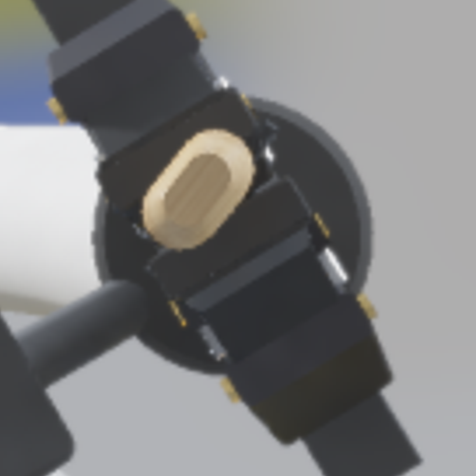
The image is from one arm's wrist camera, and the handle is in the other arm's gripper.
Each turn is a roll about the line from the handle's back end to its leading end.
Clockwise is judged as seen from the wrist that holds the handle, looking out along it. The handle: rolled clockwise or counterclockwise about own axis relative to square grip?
Clockwise
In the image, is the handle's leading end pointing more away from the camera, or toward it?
Toward
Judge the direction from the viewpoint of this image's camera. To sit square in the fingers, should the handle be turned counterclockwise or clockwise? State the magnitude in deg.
Clockwise, 20°
